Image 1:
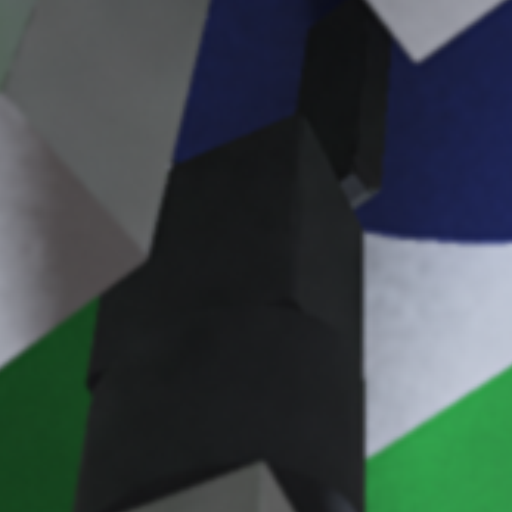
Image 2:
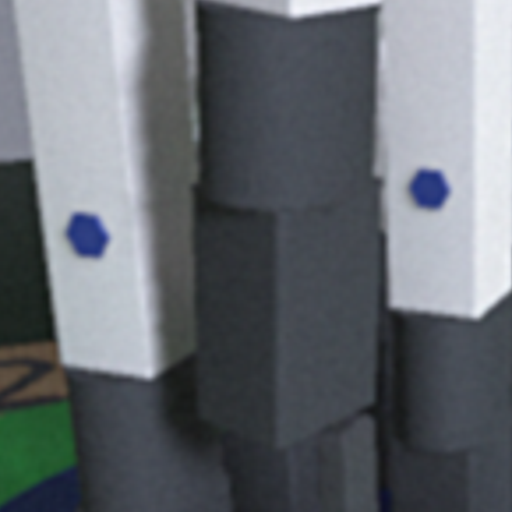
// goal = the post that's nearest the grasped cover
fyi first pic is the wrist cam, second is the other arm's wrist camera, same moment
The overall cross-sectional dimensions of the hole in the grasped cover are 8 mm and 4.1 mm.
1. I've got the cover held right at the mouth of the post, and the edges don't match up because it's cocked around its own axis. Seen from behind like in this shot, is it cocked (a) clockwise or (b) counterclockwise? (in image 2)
a

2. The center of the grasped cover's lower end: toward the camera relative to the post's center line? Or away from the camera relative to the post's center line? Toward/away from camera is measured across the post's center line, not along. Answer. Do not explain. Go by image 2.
Toward

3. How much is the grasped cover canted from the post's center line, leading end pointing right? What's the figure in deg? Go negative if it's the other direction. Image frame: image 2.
-4

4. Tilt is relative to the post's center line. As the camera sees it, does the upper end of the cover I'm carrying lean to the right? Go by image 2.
Yes

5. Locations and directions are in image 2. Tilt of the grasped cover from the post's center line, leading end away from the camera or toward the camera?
Away

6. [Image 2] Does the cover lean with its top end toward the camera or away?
toward

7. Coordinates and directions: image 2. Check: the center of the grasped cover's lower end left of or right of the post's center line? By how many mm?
6.1 mm left

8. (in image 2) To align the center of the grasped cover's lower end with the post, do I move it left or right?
Right
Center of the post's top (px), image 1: (330, 203)
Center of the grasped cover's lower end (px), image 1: (241, 214)
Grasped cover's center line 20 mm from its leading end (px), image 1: (229, 365)
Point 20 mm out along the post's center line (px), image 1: (316, 332)
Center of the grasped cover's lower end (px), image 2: (287, 410)
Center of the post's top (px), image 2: (345, 423)
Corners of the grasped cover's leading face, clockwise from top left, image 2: (194, 418), (295, 371), (377, 402), (279, 453)
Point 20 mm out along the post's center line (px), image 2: (338, 243)
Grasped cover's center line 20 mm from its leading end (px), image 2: (288, 227)
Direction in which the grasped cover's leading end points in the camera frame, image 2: [-0.07, 0.89, 0.45]
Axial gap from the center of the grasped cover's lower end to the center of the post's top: 2.9 mm
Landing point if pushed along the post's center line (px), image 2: (289, 435)
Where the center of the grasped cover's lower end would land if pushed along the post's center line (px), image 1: (244, 197)
